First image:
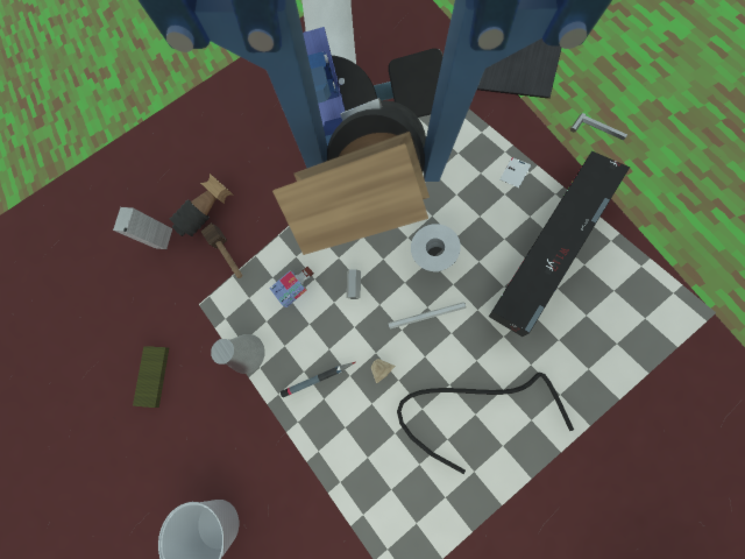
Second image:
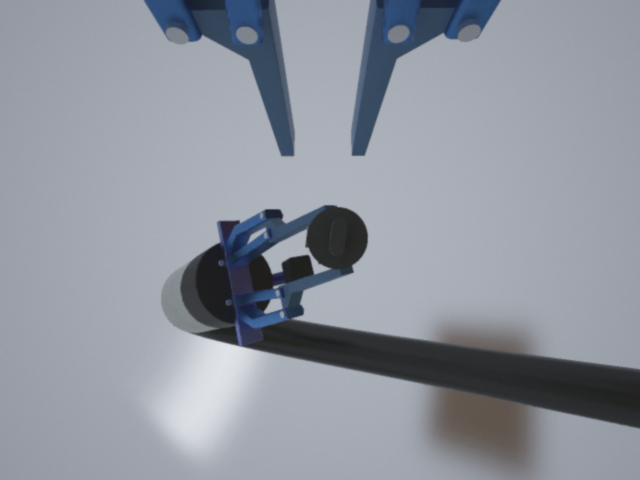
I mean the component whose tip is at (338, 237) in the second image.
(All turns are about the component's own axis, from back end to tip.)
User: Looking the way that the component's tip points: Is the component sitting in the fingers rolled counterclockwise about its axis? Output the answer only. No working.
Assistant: Yes
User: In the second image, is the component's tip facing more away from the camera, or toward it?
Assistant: Toward
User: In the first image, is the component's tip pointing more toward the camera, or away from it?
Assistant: Away
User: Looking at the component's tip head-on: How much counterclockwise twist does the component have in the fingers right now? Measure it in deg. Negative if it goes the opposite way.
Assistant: -20
